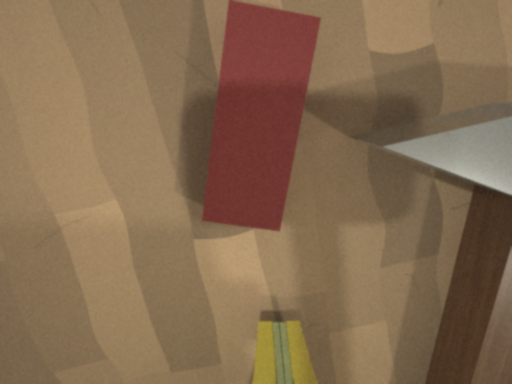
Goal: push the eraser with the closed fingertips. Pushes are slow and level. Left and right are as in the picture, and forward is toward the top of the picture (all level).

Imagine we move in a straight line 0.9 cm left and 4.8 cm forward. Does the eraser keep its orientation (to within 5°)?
Yes.
